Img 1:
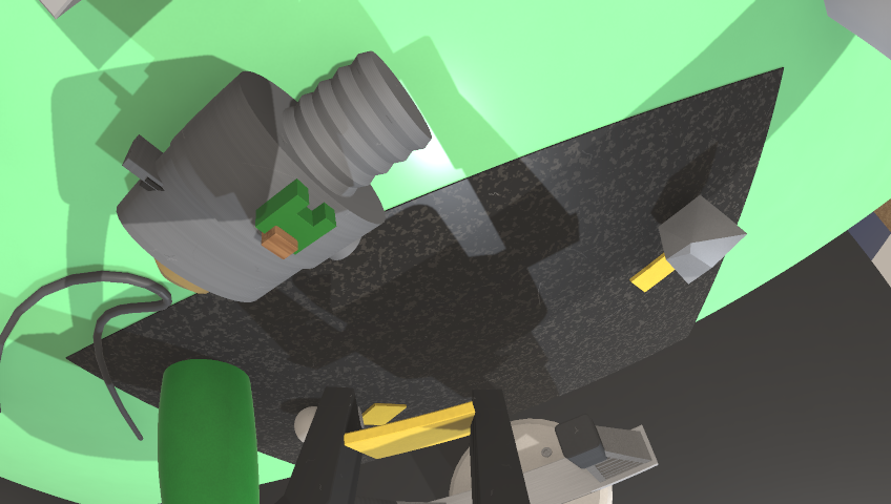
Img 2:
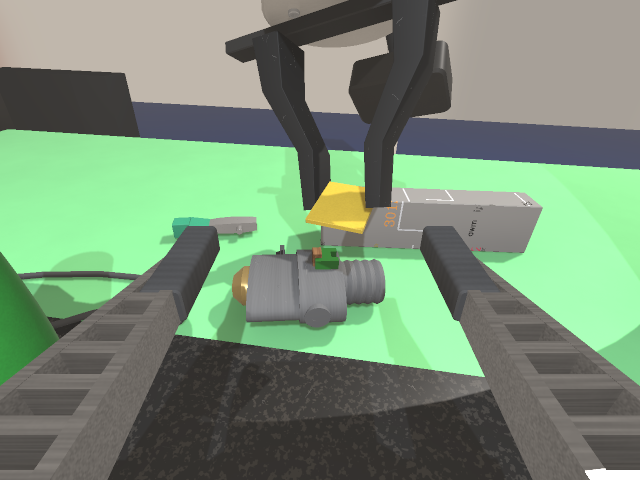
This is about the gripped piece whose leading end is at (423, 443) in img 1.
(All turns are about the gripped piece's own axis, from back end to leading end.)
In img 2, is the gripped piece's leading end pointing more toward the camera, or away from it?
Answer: Toward
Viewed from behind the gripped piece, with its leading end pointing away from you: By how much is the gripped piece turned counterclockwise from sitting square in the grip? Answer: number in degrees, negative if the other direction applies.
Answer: 16
